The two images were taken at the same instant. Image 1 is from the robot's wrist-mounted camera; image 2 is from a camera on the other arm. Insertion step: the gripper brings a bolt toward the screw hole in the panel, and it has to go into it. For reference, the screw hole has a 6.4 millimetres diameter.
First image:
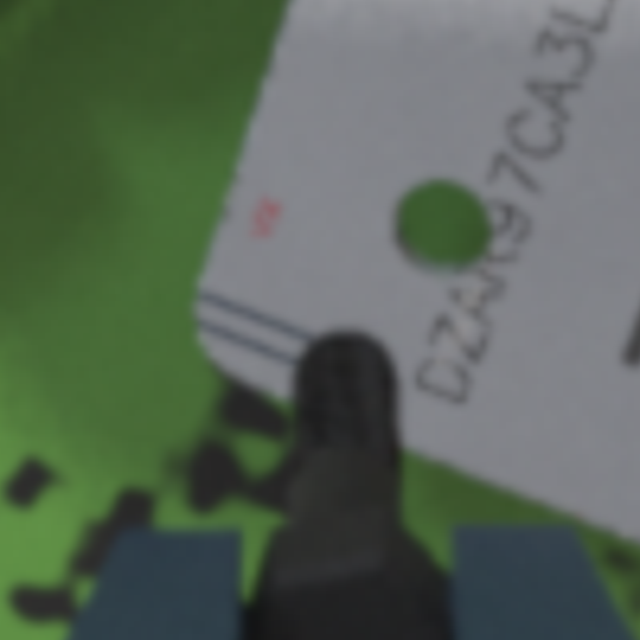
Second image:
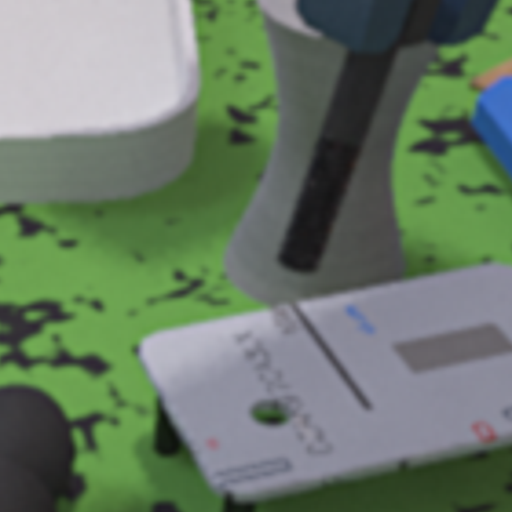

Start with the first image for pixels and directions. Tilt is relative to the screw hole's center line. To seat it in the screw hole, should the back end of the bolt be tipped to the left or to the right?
left
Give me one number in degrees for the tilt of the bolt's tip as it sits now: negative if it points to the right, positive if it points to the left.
+14°
